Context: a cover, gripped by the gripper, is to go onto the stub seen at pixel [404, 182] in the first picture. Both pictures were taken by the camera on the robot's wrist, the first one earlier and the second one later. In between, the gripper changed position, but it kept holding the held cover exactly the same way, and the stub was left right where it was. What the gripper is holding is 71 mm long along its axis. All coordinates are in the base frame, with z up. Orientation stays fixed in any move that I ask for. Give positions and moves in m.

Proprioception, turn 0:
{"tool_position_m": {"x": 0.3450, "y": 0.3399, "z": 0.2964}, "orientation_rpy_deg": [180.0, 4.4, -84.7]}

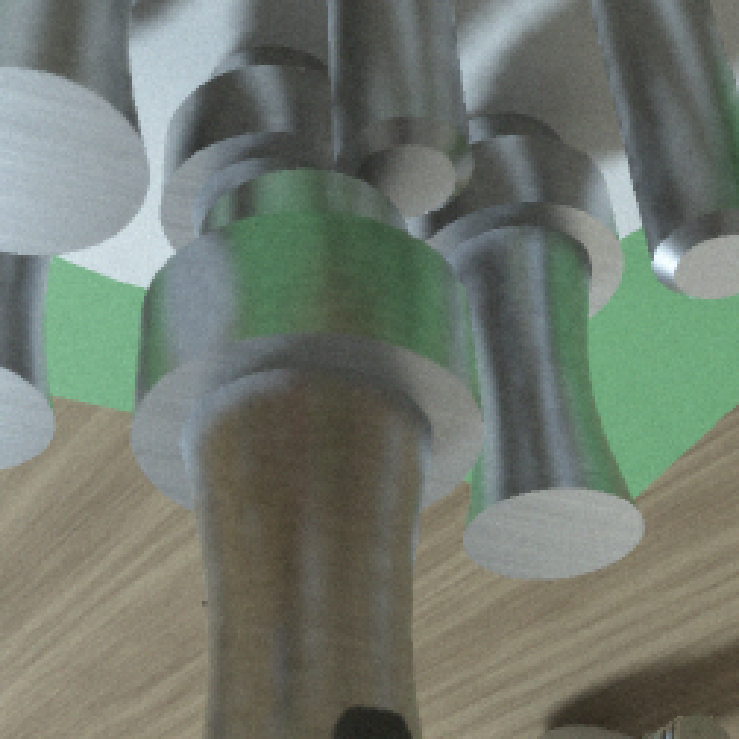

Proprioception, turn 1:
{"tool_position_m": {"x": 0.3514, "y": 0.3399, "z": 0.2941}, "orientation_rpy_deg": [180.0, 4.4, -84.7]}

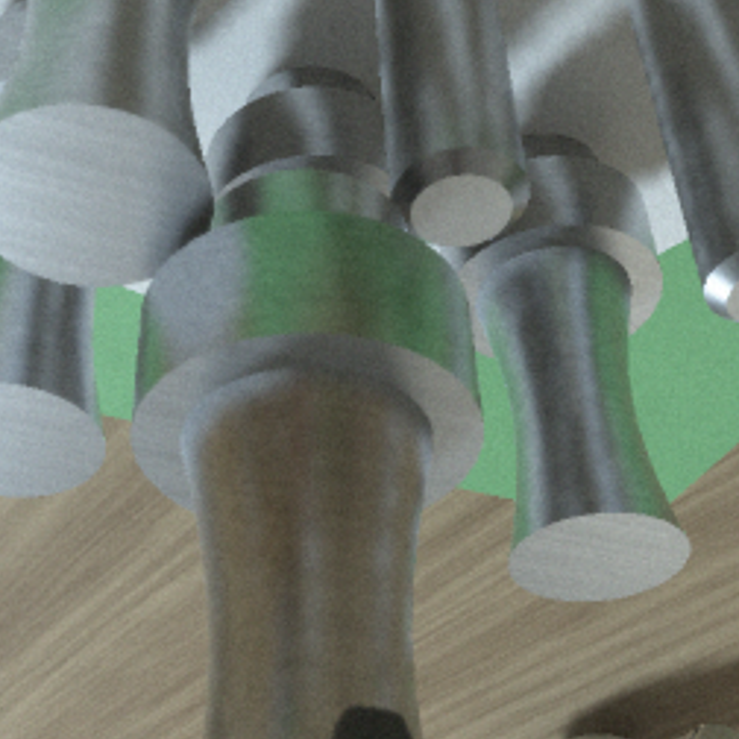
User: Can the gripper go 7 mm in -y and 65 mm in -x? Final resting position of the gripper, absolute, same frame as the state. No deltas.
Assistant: {"x": 0.2864, "y": 0.3329, "z": 0.2941}
